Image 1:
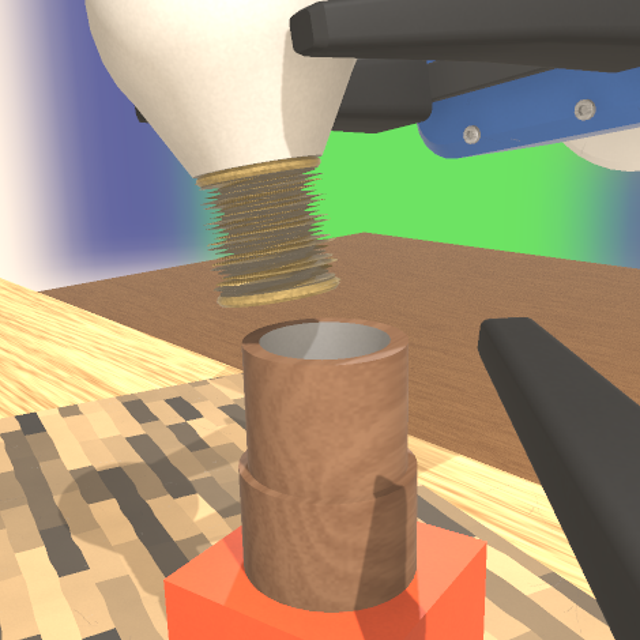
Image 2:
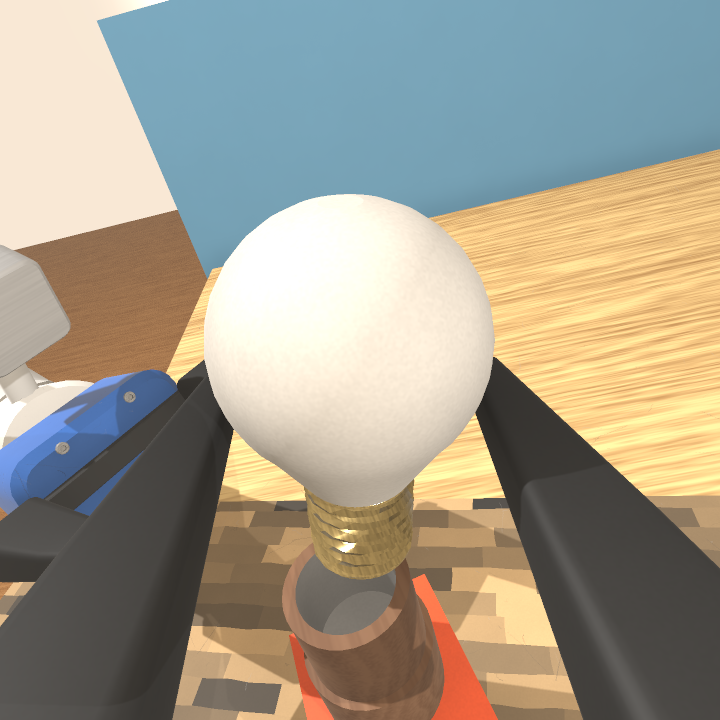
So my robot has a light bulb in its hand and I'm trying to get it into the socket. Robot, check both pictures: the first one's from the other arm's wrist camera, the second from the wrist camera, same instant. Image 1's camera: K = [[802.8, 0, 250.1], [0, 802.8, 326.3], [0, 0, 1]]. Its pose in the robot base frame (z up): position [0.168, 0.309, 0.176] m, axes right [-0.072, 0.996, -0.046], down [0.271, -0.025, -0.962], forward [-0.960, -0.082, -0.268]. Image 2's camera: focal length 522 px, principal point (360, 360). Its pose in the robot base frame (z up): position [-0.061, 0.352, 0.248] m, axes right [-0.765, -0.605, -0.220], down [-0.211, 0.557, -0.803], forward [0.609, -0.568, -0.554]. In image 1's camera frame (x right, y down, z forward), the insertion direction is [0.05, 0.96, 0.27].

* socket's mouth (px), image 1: (324, 339)
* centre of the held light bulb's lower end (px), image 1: (278, 295)
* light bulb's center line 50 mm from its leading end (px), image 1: (236, 42)
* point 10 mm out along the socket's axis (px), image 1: (323, 291)
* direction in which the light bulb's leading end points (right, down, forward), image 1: [0.17, 0.98, 0.14]
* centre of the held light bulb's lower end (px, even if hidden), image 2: (362, 537)
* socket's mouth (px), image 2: (345, 583)
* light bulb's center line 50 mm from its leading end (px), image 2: (352, 376)
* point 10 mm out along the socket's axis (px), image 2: (335, 560)
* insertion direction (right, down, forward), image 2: [0.22, 0.80, 0.55]
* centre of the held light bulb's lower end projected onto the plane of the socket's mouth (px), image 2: (370, 558)
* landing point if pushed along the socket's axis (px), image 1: (280, 338)
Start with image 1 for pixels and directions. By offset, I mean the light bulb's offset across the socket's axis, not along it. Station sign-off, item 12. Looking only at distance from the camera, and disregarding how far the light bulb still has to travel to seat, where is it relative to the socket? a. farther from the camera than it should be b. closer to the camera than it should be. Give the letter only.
a
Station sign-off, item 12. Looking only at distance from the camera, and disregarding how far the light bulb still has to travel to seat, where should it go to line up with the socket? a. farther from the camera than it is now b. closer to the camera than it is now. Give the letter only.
b
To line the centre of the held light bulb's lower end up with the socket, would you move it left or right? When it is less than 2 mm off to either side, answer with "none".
right
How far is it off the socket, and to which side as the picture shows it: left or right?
8.9 mm to the left
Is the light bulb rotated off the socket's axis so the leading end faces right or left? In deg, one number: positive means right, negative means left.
7
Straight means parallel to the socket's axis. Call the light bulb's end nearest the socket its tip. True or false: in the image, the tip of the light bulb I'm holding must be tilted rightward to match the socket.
False
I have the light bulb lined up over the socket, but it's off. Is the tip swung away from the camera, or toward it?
Toward the camera.
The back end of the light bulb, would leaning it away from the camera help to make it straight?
No
